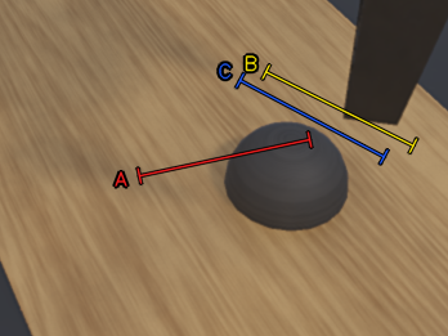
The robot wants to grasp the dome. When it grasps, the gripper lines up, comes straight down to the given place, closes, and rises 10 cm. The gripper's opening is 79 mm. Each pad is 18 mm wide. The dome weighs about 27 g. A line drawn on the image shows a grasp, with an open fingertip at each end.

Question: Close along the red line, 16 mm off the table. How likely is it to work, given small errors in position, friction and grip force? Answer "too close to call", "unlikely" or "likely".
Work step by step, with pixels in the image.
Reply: Open fingertips: (139, 175) and (309, 139)
Way in: a finger hits the dome at (320, 139).
Answer: unlikely
